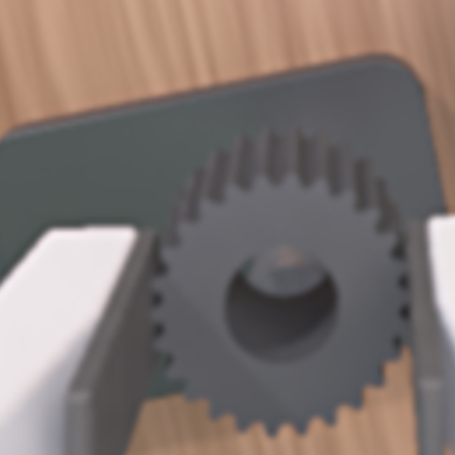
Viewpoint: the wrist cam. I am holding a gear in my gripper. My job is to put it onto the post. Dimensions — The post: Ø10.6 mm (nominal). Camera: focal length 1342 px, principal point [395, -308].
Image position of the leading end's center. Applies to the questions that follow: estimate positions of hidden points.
[285, 242]
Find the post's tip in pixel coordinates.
[289, 311]
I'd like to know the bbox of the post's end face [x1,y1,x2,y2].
[243, 265, 335, 357]
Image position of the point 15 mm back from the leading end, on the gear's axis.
[282, 302]
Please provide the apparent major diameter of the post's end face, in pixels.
92 px
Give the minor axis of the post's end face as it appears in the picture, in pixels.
91 px
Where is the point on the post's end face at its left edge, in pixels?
[244, 305]
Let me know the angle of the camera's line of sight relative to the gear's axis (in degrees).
21.4 degrees
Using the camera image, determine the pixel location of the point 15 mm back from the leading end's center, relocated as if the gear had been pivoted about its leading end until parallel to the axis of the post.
[275, 302]
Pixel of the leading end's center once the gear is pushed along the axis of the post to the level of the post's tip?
[288, 221]
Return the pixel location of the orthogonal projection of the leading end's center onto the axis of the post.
[286, 336]
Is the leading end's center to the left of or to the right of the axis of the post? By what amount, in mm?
left, 1.6 mm
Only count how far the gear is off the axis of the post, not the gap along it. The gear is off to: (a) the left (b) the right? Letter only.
a
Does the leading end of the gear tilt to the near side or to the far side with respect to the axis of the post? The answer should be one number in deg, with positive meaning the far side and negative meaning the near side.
0.4
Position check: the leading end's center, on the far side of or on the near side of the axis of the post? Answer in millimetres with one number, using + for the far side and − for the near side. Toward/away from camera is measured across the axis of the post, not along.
-10.2
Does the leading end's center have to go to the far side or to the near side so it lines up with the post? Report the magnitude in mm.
far side, 10.2 mm
